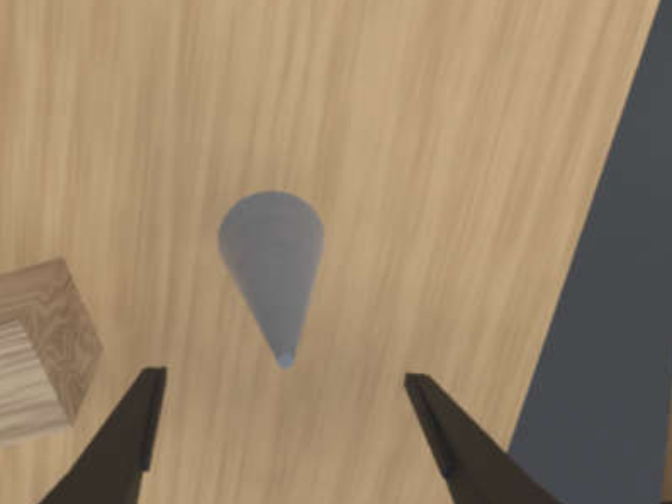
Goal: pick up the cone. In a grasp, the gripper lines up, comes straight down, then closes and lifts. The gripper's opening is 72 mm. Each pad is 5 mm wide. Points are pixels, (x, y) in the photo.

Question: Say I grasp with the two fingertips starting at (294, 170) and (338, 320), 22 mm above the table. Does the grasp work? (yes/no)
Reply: no
